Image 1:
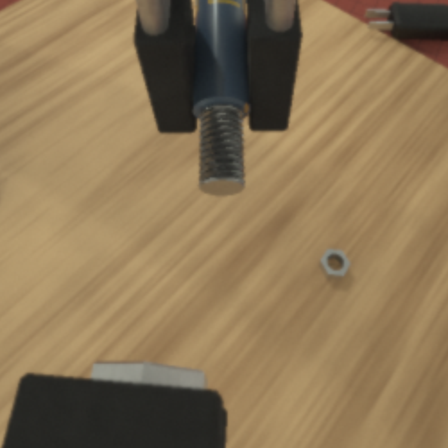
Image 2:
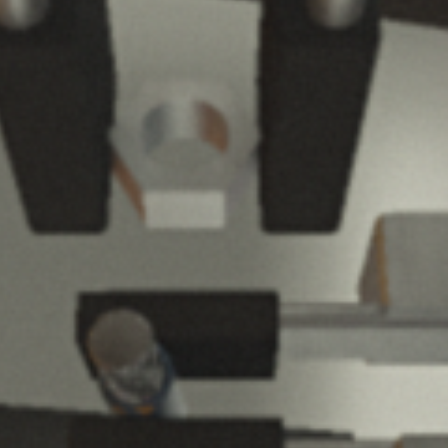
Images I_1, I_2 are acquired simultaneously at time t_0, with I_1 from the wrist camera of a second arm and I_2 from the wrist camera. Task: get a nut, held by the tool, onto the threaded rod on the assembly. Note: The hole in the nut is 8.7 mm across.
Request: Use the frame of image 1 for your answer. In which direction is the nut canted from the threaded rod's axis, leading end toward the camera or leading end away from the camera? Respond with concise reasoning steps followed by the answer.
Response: If it were straight, the nut would be seen about 88° from end-on
It's seen about 84° from end-on
Its back end leans 88 - 84 = 4° toward the camera, so its leading end points away from the camera
=> Away
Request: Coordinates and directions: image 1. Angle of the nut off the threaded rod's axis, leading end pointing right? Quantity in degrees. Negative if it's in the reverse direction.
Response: +5
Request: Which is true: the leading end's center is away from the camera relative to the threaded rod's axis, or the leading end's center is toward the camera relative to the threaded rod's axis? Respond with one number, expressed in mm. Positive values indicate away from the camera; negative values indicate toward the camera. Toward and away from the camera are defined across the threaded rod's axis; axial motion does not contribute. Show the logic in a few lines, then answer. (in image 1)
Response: Image 1: leading end at (153, 369), threaded rod at (221, 188)
Image 2: leading end at (185, 173), threaded rod at (119, 339)
Let g be the gap along the axis, d the offset away from image 1's camera, and s the offset to the right in image 1
s ≈ -8.9 mm
In image 1 it looks 21.3 mm out along the axis: 0.94 g + 0.35 d + 0.02 s = 21.3
In image 2 it looks 12.6 mm across the axis (right is positive): -0.88 d - 0.48 s = 12.6
Solving: g = 26.4 mm, d = -9.5 mm
=> -9.5
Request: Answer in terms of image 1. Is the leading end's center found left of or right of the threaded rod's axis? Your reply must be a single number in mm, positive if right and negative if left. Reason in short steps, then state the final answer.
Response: Leading end at (153, 369), threaded rod at (221, 188)
Gap along the axis ≈ 26.5 mm
Pushed straight on, it lands at (165, 164)
Its miss has a component of 57.0 px left
Scale that way ≈ 6.38 px/mm
Offset = 57.0 / 6.38 = 8.9 mm
=> -8.9
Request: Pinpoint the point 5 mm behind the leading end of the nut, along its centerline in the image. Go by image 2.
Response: (184, 145)
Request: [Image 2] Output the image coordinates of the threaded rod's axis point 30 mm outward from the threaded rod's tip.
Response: (74, 234)
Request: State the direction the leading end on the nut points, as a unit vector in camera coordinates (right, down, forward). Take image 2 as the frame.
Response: [0.02, 0.53, 0.85]
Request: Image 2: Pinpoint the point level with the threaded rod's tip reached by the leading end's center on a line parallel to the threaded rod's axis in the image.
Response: (204, 275)
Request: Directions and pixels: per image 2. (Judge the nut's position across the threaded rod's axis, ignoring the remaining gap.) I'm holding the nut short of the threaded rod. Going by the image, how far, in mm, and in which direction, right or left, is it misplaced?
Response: 12.1 mm, right
